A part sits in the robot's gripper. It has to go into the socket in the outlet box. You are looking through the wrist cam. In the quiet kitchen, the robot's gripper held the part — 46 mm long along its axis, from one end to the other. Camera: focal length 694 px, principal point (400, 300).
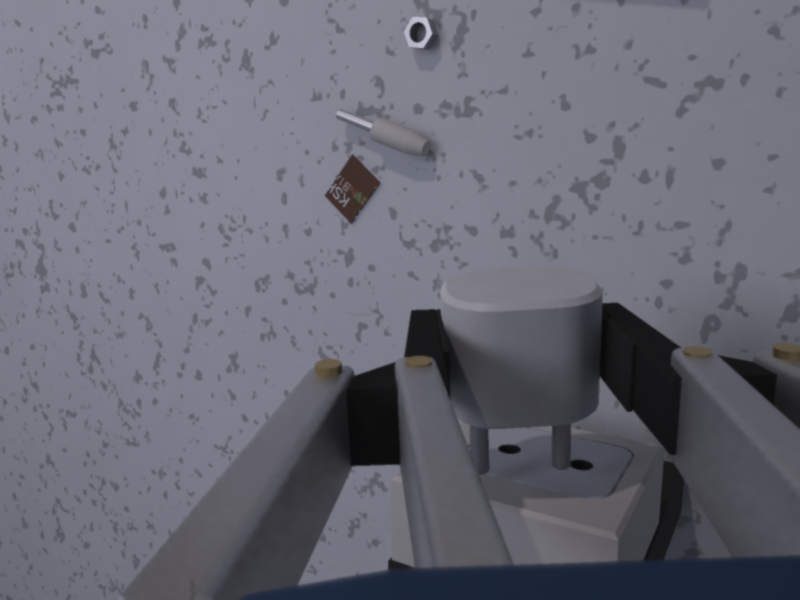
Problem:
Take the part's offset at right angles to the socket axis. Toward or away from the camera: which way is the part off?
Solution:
Toward the camera
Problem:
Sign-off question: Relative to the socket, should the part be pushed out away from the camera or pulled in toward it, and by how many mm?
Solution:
Out away from the camera, 16 mm
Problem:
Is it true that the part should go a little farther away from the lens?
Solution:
Yes
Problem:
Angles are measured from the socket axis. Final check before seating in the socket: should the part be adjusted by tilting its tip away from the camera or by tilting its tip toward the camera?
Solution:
It should be adjusted by tilting its tip 7° toward the camera.
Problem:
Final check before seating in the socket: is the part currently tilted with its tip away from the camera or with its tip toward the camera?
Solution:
It is tilted with its tip 7° away from the camera.
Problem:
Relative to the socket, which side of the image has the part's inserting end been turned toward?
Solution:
Right
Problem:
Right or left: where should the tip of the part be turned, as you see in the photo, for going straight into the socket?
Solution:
left
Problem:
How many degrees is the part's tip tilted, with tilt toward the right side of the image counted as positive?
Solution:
2°
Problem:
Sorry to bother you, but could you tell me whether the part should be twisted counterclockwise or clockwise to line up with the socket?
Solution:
Clockwise
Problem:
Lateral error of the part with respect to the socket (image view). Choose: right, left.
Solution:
Left
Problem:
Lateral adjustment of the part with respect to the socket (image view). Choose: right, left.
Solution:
Right
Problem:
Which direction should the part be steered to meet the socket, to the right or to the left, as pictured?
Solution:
It should be steered to the right.
